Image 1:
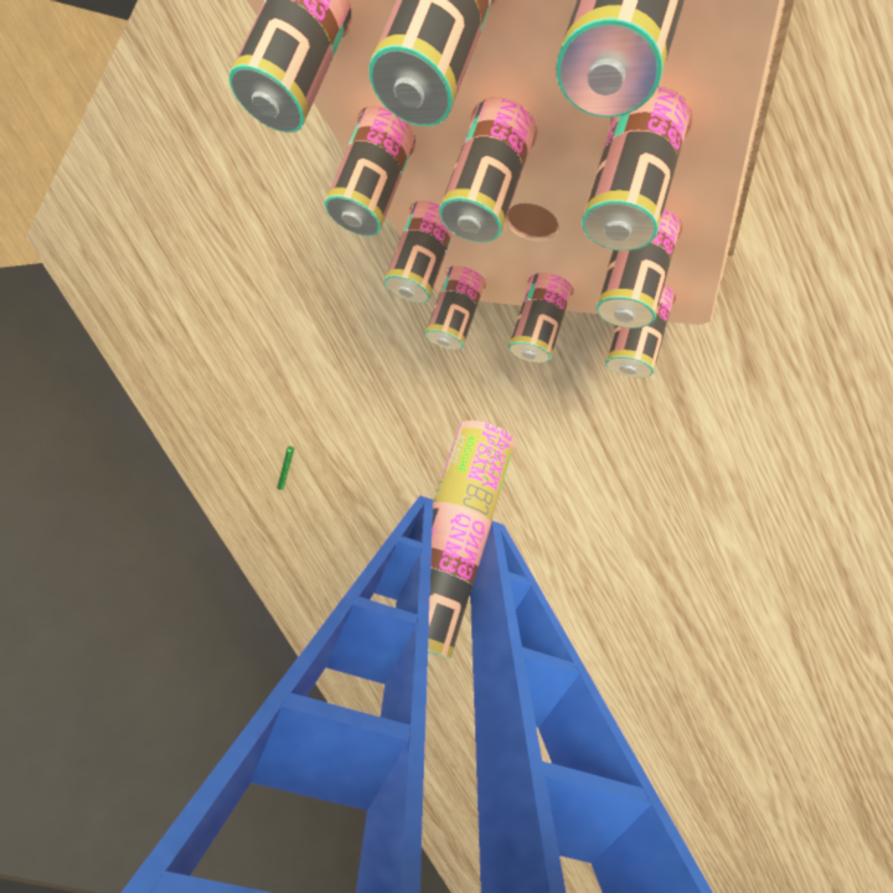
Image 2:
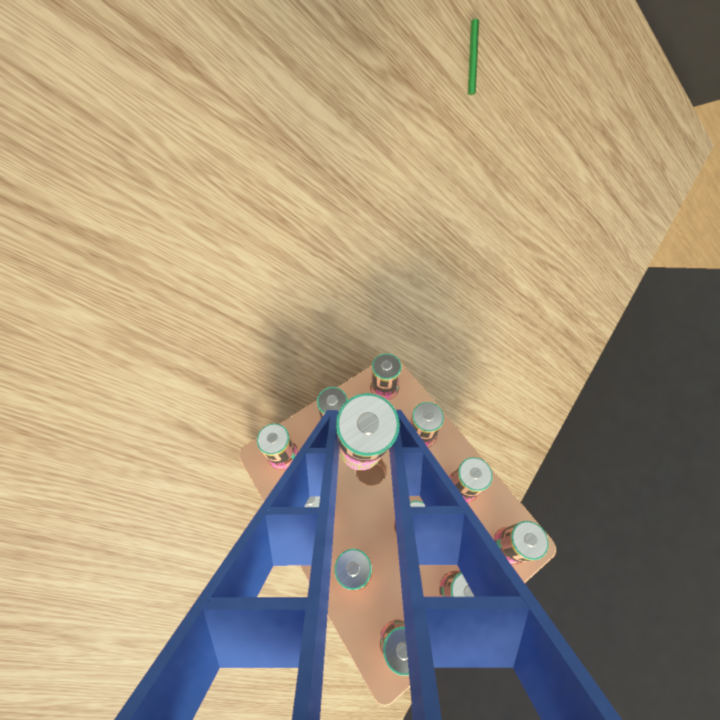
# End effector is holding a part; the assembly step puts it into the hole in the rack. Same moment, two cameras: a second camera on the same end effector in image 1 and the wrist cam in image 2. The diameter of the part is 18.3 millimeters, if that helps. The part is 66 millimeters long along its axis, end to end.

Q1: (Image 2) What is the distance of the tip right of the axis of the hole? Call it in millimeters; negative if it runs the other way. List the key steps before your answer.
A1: Tip at [360, 448], hole at [371, 469]
Gap along the axis ≈ 80.9 mm
Pushed straight in, it lands at [362, 486]
Its miss has a component of 9.2 px left
Scale that way ≈ 1.63 px/mm
Offset = 9.2 / 1.63 = 5.6 mm
So: -5.6
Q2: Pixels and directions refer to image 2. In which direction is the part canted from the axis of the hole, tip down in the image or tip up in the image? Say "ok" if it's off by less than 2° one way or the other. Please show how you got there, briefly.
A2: Tip at [360, 448]
50 mm back along its center line: [365, 431]
If it were straight, that would be at [359, 405]
The difference has a component of 25.3 px down in the image
At about 2.9 px/mm, that's 25.3 / 2.9 = 8.7 mm
Its tail end leans asin(8.7 / 50) = 10° that way, so its tip points up in the image
So: up
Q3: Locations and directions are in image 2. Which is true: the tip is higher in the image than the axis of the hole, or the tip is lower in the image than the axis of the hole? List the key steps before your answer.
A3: Tip at [360, 448], hole at [371, 469]
Gap along the axis ≈ 80.9 mm
Pushed straight in, it lands at [362, 486]
Its miss has a component of 17.2 px down in the image
Scale that way ≈ 1.65 px/mm
Offset = 17.2 / 1.65 = 10.4 mm
So: lower
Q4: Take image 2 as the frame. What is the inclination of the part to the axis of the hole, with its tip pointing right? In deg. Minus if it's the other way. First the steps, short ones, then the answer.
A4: Tip at [360, 448]
50 mm back along its center line: [365, 431]
If it were straight, that would be at [359, 405]
The difference has a component of 6.2 px right
At about 3.06 px/mm, that's 6.2 / 3.06 = 2.0 mm
Its tail end leans asin(2.0 / 50) = 2° that way, so its tip points left
So: -2
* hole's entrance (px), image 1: [531, 223]
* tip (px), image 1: [486, 434]
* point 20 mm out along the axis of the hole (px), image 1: [515, 271]
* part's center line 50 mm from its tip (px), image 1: [435, 592]
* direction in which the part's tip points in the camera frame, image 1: [0.31, -0.88, 0.35]
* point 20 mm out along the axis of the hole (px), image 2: [371, 461]
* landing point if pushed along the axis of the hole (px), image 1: [558, 213]
